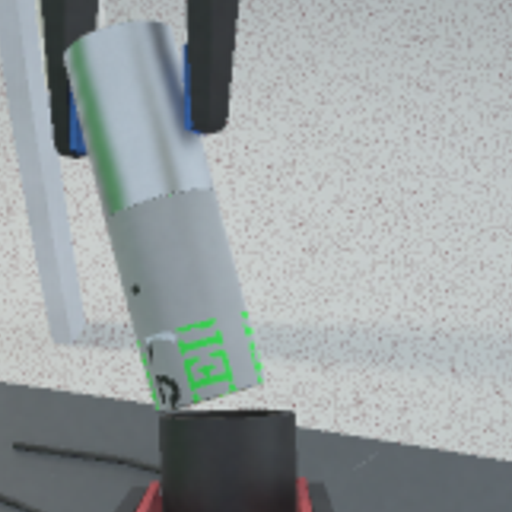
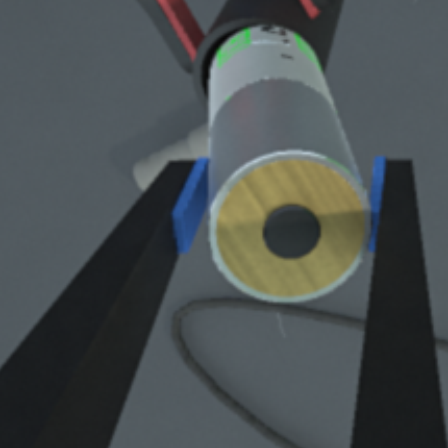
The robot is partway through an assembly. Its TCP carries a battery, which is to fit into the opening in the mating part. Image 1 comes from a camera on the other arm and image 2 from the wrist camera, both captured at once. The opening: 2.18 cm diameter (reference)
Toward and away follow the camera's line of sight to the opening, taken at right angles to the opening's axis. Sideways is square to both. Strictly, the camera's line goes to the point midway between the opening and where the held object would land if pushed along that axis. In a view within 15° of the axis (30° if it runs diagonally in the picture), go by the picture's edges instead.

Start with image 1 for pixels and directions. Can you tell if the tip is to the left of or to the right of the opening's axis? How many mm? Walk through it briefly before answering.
Tip at (211, 397), opening at (227, 413)
Gap along the axis ≈ 3.1 mm
Pushed straight in, it lands at (212, 414)
Its miss has a component of 15.0 px to the left
Scale that way ≈ 5.46 px/mm
Offset = 15.0 / 5.46 = 2.7 mm
Answer: Left, 2.7 mm
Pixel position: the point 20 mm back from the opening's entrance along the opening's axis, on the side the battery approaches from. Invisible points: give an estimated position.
(224, 304)
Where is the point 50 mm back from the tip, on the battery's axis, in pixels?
(142, 138)
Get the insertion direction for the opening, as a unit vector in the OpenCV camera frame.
[0.02, 0.99, 0.14]
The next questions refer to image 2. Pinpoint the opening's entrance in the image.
(256, 78)
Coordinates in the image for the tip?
(265, 78)
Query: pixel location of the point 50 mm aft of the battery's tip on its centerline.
(281, 173)
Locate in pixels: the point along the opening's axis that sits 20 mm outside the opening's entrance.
(238, 122)
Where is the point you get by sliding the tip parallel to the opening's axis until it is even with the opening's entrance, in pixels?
(268, 72)
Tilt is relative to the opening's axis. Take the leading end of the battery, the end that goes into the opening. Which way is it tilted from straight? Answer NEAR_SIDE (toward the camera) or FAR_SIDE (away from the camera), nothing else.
FAR_SIDE
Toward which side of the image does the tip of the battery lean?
Left
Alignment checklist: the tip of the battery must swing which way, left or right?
right
